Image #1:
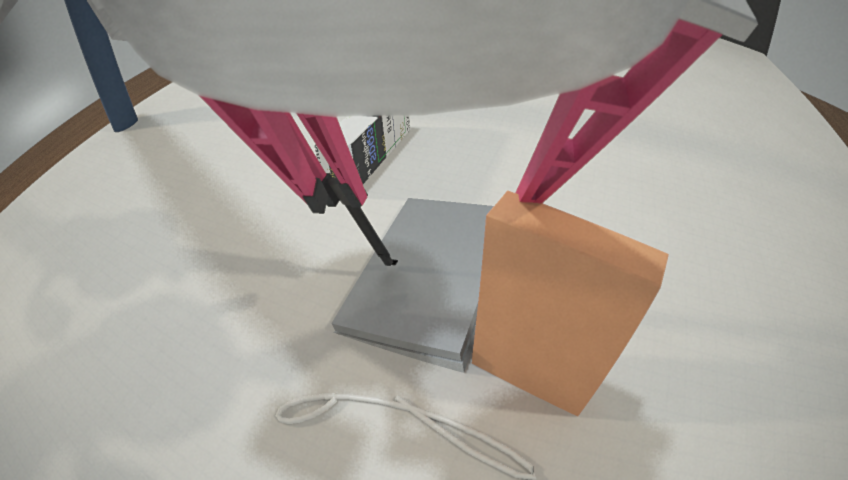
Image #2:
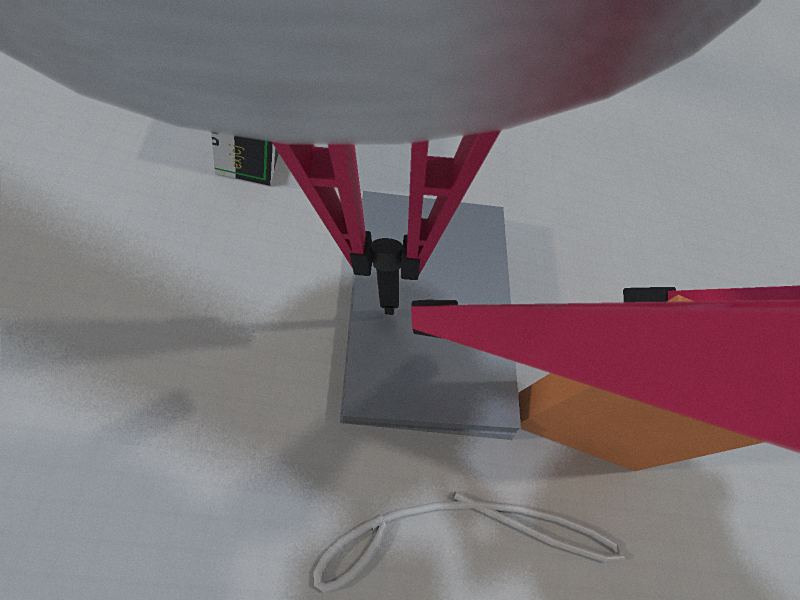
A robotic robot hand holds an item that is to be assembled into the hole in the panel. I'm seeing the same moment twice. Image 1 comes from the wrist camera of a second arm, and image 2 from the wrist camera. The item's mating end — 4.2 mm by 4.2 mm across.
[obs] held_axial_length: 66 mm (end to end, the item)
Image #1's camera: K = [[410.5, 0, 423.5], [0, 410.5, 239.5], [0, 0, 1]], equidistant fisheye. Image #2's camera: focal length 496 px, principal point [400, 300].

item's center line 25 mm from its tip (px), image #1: [371, 235]
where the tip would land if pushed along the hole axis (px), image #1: [390, 268]
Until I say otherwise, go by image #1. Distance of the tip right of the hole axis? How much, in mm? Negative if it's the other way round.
-2.5
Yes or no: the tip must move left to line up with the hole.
no
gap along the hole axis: 3.7 mm
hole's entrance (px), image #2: [388, 304]
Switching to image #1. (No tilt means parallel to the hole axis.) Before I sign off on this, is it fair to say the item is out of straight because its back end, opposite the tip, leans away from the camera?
No
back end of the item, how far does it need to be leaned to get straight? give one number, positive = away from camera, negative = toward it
+3.6°
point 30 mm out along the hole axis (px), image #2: [397, 269]
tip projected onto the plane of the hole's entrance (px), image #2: [388, 314]
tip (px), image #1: [389, 263]
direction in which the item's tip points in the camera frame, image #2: [-0.01, 0.32, 0.95]
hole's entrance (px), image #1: [393, 262]
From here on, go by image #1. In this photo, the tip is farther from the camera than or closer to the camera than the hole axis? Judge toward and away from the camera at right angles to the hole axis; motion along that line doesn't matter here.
closer
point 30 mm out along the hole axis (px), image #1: [382, 223]
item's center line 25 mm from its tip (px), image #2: [388, 291]
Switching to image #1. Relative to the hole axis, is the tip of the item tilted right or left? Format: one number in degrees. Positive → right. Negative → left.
+11.2
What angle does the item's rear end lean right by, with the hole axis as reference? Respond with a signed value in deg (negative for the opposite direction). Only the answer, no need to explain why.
-11.2
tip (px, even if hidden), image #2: [389, 310]
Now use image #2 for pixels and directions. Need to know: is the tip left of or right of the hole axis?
right
